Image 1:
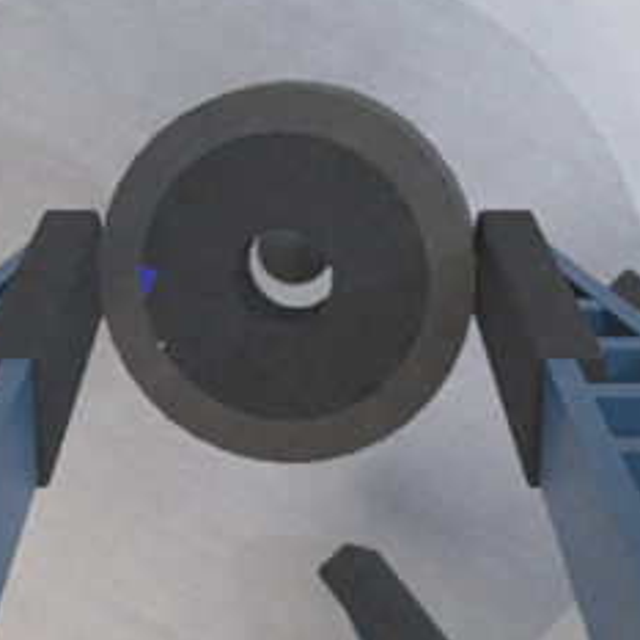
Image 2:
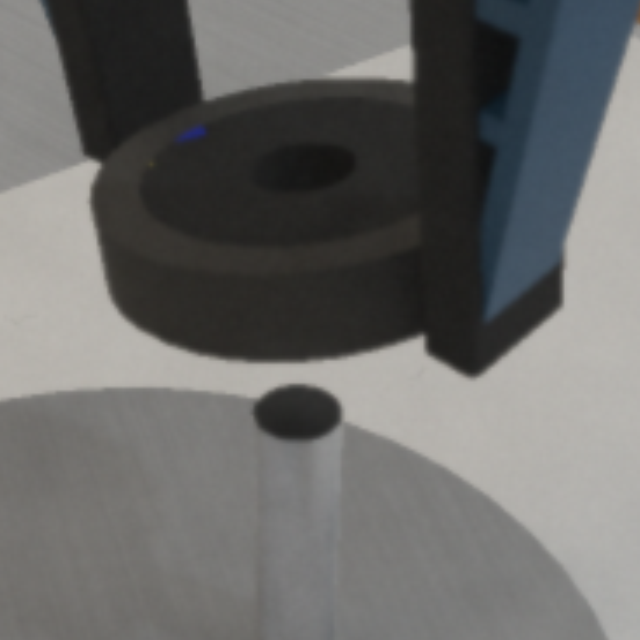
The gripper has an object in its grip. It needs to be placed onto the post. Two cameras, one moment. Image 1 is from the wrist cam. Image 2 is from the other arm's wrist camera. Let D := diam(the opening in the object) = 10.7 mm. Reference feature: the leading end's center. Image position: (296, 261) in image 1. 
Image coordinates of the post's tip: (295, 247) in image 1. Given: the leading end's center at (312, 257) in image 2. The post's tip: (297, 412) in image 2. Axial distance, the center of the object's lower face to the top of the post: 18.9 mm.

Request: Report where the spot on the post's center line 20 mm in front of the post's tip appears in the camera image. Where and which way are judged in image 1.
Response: (296, 279)

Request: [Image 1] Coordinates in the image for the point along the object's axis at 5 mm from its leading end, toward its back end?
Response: (289, 269)

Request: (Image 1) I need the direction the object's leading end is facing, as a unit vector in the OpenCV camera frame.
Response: [0.16, -0.12, 0.98]

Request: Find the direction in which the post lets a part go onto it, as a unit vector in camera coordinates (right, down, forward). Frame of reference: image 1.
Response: [-0.01, -0.13, 0.99]

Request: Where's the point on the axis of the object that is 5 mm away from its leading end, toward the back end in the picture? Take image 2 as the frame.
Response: (307, 211)

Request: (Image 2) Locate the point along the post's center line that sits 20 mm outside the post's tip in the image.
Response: (299, 256)

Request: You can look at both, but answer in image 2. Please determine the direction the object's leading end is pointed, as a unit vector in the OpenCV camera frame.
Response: [0.11, 0.72, 0.69]

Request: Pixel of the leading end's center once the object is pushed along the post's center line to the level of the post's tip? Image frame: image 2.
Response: (309, 404)

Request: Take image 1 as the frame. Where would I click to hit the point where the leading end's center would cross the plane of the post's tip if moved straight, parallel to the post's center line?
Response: (294, 233)

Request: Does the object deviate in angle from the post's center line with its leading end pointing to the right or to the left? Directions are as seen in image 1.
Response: right

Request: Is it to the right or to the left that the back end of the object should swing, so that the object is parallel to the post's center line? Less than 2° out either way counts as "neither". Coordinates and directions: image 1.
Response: right

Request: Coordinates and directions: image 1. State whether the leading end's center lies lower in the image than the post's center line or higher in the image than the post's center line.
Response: higher

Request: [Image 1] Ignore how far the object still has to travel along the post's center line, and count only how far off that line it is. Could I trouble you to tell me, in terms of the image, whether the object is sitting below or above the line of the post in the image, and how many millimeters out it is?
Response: Above, 1.9 mm
